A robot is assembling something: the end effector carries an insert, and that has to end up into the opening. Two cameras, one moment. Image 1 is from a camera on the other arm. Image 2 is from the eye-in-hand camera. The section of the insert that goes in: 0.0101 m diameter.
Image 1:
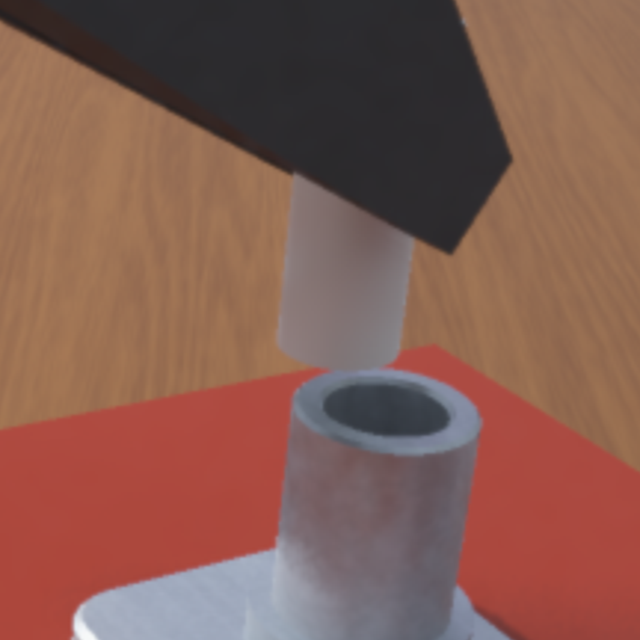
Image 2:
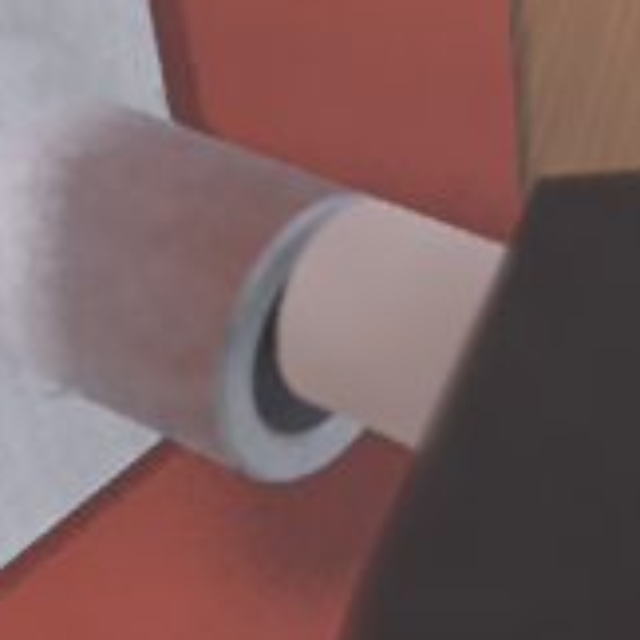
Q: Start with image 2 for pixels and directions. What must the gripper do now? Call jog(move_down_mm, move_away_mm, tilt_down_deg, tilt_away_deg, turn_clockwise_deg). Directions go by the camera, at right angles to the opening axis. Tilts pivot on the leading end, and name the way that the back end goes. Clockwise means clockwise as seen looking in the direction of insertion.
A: jog(2.3, 4.9, 0, 0, 0)
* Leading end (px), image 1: (337, 345)
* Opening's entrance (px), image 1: (387, 406)
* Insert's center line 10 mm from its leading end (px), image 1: (350, 231)
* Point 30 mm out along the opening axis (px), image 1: (434, 43)
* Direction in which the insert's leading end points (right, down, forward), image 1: [-0.06, 0.90, 0.44]
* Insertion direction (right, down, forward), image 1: [-0.06, 0.90, 0.44]
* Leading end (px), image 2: (348, 302)
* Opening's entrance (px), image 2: (325, 343)
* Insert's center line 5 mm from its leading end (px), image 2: (432, 336)
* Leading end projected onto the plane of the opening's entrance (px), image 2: (290, 278)
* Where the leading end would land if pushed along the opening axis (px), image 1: (333, 384)
